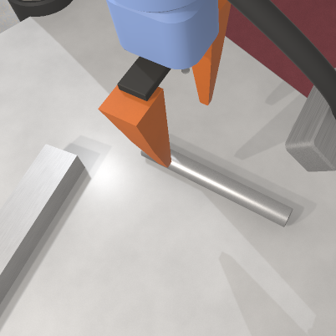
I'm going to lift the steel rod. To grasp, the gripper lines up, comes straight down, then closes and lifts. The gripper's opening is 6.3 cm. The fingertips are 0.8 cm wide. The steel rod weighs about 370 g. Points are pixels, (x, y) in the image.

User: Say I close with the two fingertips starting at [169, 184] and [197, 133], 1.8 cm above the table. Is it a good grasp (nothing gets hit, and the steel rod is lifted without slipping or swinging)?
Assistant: No
